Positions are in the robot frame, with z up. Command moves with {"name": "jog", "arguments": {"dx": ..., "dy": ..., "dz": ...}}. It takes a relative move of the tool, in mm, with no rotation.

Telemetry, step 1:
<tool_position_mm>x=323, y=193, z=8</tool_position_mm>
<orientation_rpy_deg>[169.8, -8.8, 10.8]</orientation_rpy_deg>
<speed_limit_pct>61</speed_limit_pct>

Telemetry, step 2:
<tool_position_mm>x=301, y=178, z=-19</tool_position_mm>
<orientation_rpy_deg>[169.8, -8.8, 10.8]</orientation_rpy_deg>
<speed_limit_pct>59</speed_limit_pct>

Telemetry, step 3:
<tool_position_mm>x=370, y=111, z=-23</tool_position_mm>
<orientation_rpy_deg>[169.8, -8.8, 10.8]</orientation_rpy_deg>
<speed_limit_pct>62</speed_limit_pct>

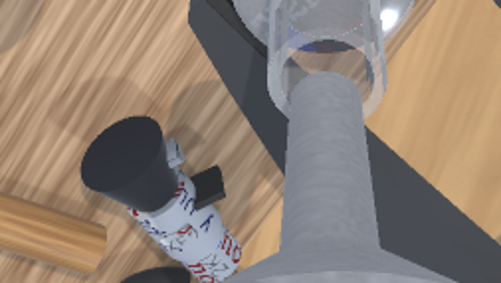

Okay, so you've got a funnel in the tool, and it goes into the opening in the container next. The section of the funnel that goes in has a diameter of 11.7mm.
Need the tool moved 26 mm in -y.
{"name": "jog", "arguments": {"dx": 0, "dy": -26, "dz": 0}}

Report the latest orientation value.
[169.8, -8.8, 10.8]
